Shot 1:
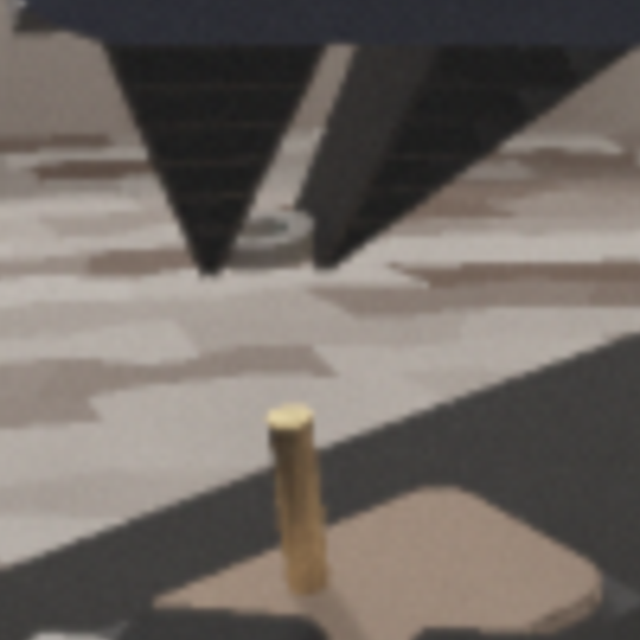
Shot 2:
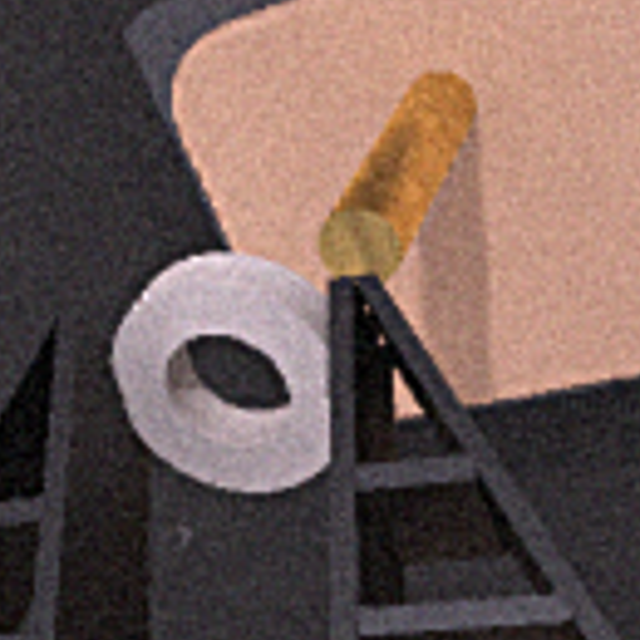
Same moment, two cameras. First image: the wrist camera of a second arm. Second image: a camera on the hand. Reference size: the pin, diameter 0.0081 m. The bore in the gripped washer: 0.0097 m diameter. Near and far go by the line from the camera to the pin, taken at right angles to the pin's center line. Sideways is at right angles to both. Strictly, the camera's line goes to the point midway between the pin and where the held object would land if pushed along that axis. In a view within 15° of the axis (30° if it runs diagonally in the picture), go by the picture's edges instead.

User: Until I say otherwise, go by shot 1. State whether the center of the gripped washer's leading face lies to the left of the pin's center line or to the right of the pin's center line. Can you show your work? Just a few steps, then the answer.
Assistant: Leading end at (263, 253), pin at (289, 416)
Gap along the axis ≈ 29.1 mm
Pushed straight on, it lands at (279, 403)
Its miss has a component of 9.0 px to the left
Scale that way ≈ 5.57 px/mm
Offset = 9.0 / 5.57 = 1.6 mm
Answer: left
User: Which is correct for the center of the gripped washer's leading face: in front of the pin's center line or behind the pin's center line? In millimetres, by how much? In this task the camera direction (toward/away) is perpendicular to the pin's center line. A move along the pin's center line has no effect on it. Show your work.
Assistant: Shot 1: leading end at (263, 253), pin at (289, 416)
Shot 2: leading end at (247, 358), pin at (359, 248)
Let g be the gap along the axis, d the offset away from shot 1's camera, and s the offset to the right in shot 1
s ≈ -1.6 mm
In shot 1 it looks 28.6 mm out along the axis: 0.9 g + 0.43 d = 28.6
In shot 2 it looks 11.2 mm out along the axis: 0.53 g - 0.81 d - 0.27 s = 11.2
Solving: g = 29.0 mm, d = 5.7 mm
Answer: 5.7 mm behind
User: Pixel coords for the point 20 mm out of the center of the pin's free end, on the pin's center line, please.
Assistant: (278, 312)
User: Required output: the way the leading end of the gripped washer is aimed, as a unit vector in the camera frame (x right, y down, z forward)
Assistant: [0.01, 0.87, 0.49]
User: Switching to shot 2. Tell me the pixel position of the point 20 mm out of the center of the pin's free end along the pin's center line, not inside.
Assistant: (295, 361)
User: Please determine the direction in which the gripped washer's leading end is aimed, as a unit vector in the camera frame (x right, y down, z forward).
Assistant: [0.32, -0.54, 0.78]
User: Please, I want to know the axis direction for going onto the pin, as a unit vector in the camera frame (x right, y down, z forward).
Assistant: [0.32, -0.54, 0.78]
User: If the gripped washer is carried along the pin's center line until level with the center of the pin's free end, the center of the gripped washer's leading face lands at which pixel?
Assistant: (350, 191)
